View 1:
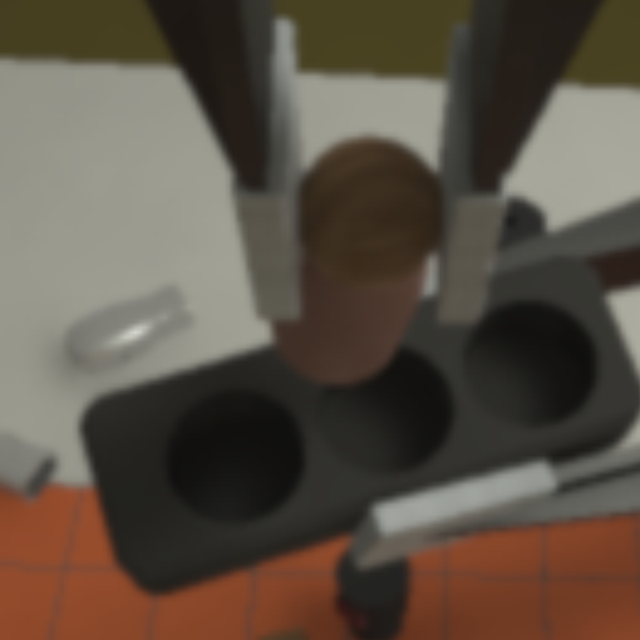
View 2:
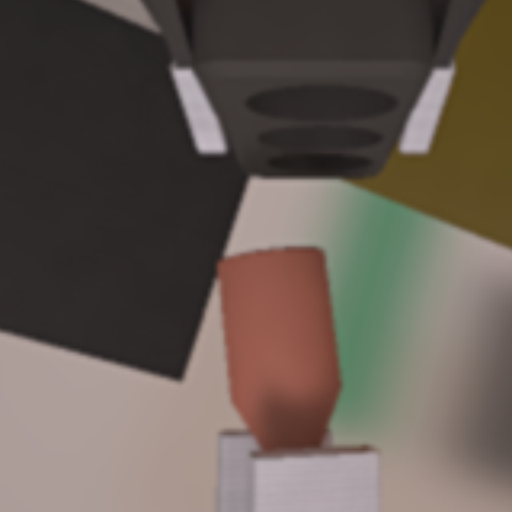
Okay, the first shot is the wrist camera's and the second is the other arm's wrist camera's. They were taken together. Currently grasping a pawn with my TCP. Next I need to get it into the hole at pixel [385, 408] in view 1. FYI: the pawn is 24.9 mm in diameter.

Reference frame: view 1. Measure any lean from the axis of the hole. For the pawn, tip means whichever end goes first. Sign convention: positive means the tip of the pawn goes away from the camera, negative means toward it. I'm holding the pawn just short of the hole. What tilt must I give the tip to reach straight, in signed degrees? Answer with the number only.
-5.3
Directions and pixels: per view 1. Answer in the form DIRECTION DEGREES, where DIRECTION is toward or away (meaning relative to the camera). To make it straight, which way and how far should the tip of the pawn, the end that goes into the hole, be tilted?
toward 5.3
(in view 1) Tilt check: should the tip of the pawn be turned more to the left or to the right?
right
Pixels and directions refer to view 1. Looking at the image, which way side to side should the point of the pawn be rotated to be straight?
Right
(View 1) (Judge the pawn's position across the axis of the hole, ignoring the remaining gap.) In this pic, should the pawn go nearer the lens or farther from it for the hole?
Nearer
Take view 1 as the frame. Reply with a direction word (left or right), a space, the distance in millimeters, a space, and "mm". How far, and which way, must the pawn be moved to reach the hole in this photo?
right 9.9 mm
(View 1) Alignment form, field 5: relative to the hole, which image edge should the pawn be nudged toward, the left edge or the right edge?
Right edge
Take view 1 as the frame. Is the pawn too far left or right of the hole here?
left
